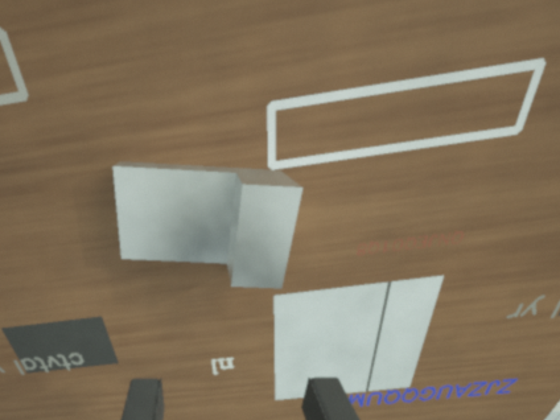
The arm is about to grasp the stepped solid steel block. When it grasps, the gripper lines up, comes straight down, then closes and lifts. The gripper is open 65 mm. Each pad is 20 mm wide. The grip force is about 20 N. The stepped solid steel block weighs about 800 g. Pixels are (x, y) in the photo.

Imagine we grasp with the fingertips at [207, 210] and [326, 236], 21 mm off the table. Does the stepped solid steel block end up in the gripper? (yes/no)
yes
